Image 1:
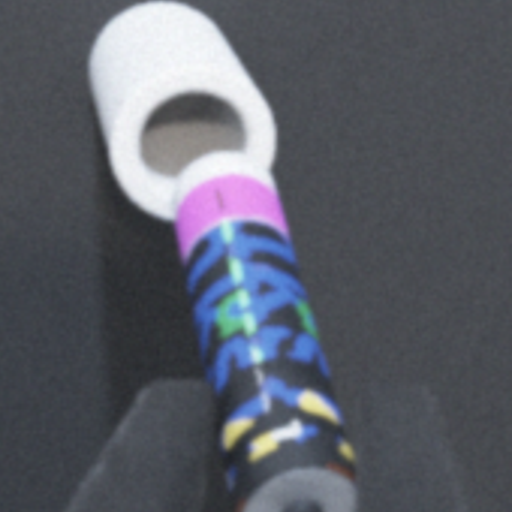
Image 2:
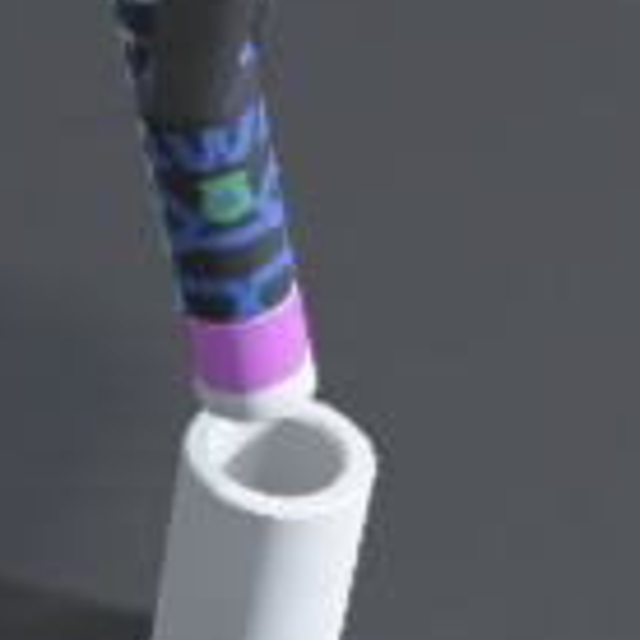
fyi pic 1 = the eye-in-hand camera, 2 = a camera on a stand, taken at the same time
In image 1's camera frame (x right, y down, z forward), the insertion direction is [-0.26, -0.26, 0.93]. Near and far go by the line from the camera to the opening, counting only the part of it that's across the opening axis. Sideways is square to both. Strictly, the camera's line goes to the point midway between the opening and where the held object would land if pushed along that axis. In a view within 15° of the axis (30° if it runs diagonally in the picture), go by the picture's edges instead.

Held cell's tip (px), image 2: (257, 391)
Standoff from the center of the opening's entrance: 7.8 mm
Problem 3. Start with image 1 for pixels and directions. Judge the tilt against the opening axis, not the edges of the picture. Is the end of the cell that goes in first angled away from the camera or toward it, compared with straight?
toward
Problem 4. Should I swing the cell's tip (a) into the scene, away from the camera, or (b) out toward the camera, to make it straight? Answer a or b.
a
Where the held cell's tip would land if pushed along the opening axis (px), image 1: (211, 169)
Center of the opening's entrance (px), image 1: (194, 146)
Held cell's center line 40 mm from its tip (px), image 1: (292, 476)
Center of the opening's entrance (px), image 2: (278, 450)
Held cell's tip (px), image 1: (222, 192)
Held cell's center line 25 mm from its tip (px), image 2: (209, 160)
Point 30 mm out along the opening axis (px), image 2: (327, 188)
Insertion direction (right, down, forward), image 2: [-0.01, 0.75, 0.66]
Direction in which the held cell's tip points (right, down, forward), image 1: [-0.24, -0.54, 0.81]
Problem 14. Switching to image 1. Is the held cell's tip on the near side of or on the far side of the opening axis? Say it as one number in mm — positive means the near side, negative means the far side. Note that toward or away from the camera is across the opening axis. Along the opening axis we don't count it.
-3.2
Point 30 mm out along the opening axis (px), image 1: (239, 245)
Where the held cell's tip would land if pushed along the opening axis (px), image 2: (245, 456)
